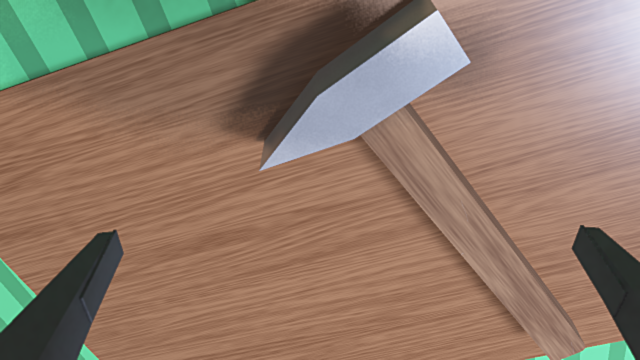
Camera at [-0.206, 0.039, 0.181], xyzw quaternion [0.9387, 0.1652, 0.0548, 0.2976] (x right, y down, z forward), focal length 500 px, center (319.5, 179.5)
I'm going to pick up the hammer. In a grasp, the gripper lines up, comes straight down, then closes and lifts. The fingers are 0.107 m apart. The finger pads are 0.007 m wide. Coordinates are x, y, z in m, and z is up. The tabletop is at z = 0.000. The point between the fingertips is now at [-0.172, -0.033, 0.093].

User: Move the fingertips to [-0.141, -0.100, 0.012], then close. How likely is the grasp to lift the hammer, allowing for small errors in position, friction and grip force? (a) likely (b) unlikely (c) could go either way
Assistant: b

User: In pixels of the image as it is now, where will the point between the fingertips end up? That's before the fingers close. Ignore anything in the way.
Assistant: [347, 241]

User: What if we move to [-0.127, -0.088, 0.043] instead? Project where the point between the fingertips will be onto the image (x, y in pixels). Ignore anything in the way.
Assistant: [395, 280]

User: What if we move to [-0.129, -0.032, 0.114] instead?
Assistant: [538, 353]
